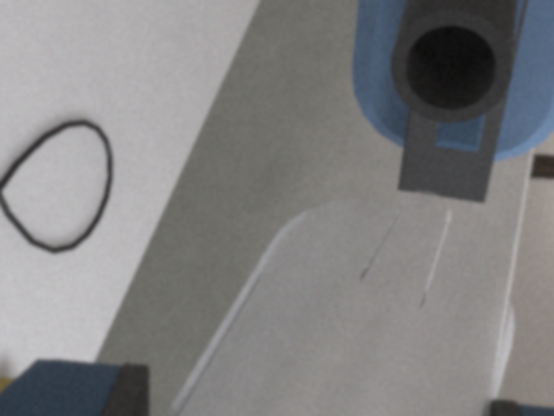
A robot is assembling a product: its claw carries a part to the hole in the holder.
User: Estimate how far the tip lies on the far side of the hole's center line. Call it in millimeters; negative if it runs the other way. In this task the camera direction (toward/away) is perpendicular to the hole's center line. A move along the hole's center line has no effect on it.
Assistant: 6.8
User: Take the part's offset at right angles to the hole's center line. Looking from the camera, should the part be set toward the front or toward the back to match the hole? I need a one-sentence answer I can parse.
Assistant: It should be set toward the front.
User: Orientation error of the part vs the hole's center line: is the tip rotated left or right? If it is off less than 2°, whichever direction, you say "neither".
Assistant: Right
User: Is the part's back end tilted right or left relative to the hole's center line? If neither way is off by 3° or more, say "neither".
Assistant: Left
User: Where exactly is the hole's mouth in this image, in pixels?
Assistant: (450, 68)
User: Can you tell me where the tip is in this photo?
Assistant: (425, 212)
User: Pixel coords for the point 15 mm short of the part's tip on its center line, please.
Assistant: (384, 307)
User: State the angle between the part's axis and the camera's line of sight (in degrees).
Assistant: 35.2°
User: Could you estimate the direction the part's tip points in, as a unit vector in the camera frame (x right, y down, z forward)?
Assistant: [0.32, -0.64, 0.70]
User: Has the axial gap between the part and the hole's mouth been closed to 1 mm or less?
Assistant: No
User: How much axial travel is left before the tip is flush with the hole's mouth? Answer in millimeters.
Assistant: 16.0 mm
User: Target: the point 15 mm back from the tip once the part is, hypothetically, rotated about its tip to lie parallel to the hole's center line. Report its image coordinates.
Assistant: (408, 312)
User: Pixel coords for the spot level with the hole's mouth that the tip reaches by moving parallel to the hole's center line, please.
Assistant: (440, 128)
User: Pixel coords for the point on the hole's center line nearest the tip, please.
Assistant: (436, 150)
